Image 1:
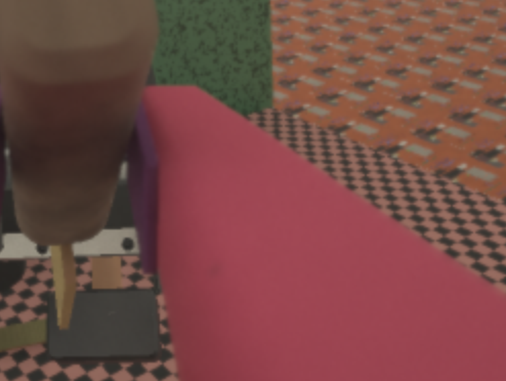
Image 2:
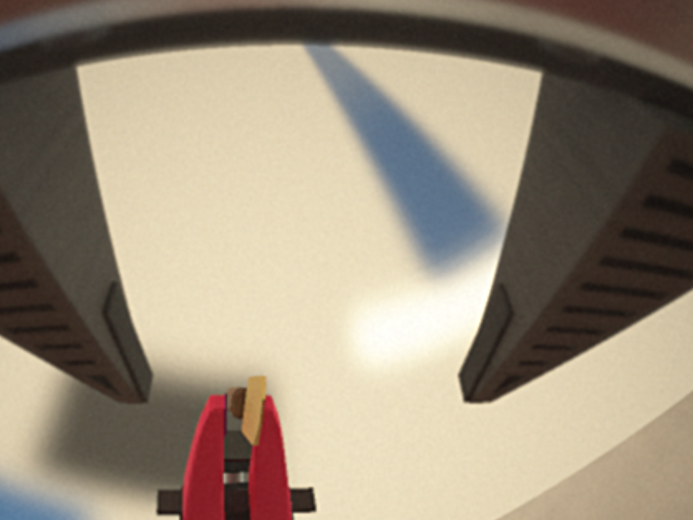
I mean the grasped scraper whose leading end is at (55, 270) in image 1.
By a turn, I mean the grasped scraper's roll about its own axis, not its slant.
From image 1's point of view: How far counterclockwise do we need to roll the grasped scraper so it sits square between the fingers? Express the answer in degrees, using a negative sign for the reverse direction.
-7
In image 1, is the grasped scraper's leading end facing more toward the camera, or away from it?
away
